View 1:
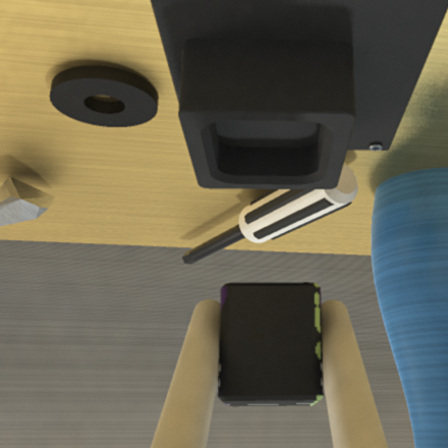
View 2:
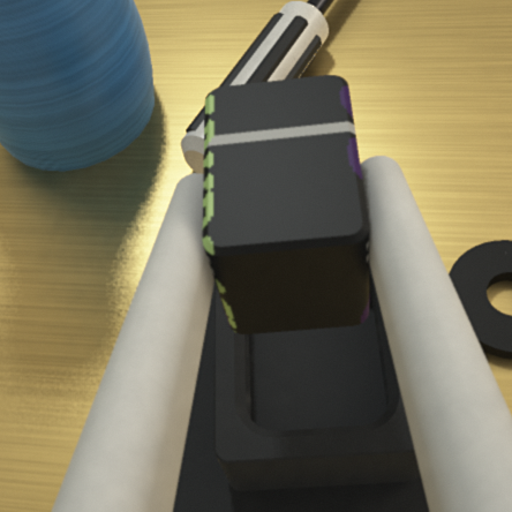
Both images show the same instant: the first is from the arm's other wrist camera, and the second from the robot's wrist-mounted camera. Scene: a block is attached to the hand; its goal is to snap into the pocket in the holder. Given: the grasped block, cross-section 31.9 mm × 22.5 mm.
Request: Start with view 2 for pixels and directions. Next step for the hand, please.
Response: It's lined up and straight, so guide it straight in.
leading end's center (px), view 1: (270, 295)
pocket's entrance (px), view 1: (267, 156)
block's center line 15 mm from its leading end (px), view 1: (270, 358)
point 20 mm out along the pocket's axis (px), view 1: (267, 227)
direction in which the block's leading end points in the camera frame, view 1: [-0.01, -0.93, 0.36]
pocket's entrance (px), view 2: (311, 335)
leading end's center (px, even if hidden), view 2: (293, 248)
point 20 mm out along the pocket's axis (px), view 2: (305, 289)
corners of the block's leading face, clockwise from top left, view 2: (232, 185), (345, 173), (364, 322), (234, 332)
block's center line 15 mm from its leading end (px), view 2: (285, 195)
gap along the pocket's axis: 37.9 mm
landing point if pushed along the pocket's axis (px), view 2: (306, 345)
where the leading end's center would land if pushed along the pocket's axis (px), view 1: (272, 153)

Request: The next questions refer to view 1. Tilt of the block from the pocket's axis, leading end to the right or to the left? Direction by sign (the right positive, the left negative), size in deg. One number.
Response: 0
